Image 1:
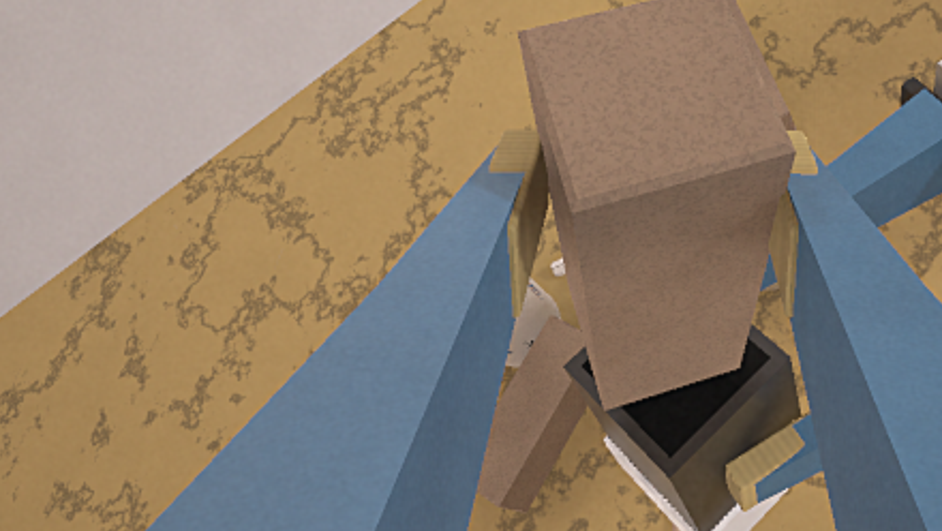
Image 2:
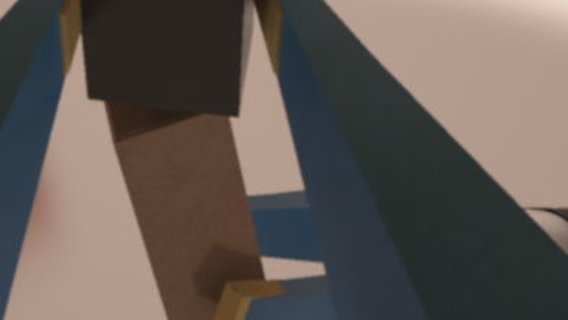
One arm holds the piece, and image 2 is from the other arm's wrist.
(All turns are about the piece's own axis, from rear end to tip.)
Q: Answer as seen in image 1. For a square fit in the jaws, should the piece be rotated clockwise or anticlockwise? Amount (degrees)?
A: Clockwise, 17.6 degrees
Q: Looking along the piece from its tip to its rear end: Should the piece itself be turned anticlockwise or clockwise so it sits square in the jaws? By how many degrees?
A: Anticlockwise, 17.6 degrees
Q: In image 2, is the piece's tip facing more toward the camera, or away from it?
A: Toward
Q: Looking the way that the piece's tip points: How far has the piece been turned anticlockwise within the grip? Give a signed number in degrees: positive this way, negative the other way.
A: +17.6
